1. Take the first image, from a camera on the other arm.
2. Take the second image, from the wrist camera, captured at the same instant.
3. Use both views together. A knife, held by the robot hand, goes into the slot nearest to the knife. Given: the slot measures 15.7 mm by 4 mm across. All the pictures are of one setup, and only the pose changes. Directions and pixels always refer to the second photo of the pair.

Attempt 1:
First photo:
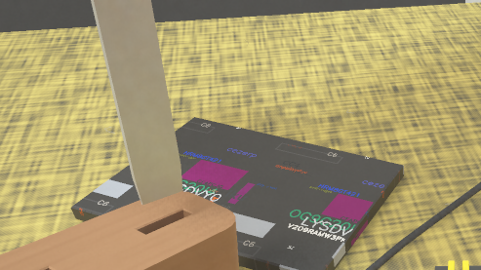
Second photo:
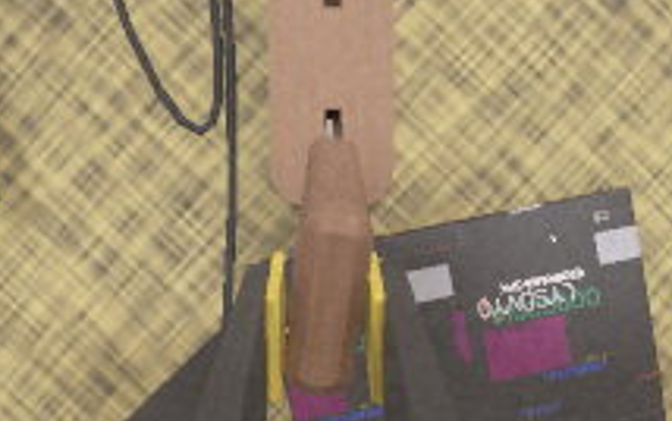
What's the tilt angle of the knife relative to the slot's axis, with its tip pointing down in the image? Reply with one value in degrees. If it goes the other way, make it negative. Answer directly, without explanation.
+3
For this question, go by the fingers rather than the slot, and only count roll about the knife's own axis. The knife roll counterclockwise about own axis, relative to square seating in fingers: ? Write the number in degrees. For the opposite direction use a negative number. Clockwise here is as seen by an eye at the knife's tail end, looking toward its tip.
-9
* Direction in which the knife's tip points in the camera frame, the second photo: [0.01, -0.24, 0.97]

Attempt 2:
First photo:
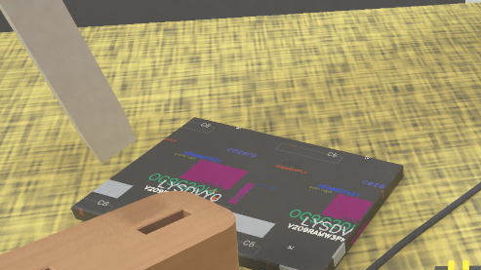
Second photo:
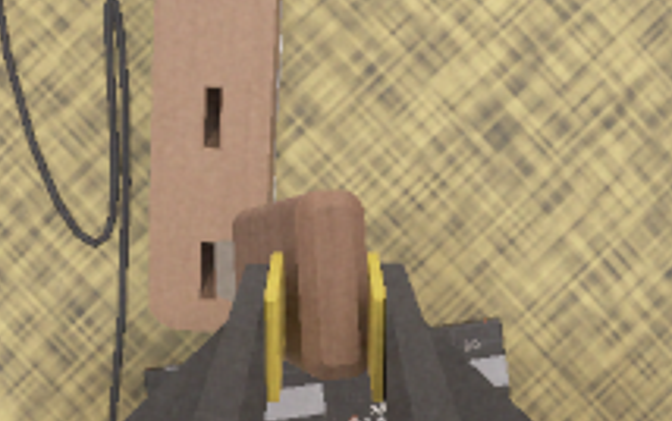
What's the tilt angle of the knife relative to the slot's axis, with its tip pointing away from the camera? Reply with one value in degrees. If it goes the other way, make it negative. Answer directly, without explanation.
+18
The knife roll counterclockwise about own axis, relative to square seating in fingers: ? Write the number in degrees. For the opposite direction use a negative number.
+3
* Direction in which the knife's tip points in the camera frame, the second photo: [-0.19, -0.01, 0.98]

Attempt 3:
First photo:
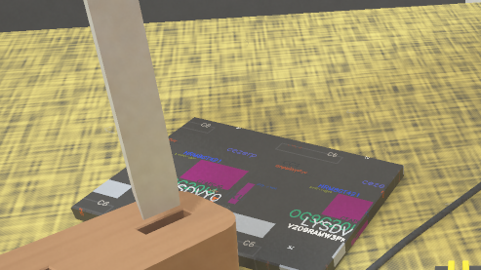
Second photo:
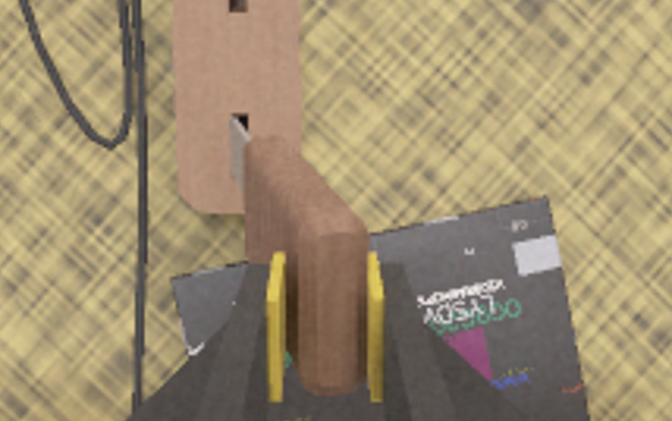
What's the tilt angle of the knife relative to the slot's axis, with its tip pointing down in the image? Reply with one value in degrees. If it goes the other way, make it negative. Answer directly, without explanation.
0
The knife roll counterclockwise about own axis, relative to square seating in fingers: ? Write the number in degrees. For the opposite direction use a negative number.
0
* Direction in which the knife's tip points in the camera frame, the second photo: [-0.16, -0.25, 0.96]

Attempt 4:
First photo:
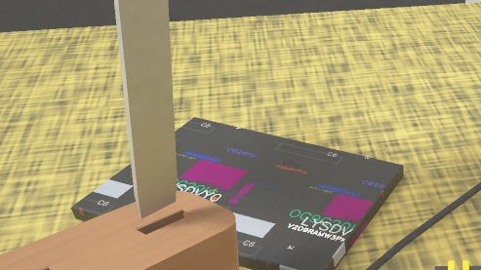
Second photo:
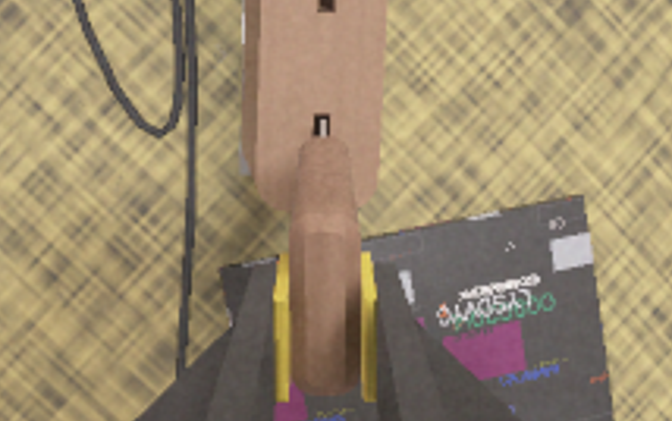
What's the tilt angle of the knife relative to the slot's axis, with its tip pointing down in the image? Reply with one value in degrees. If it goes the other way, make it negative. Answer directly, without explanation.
+3
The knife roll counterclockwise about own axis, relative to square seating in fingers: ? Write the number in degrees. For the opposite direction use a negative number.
0
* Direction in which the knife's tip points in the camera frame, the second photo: [0.01, -0.24, 0.97]
